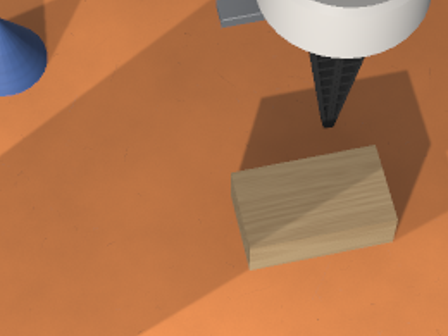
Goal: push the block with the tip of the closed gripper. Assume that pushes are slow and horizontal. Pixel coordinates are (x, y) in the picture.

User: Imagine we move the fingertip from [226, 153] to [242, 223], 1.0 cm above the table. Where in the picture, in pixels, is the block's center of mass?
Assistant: [312, 207]

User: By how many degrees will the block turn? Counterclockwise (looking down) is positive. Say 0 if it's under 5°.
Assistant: 26
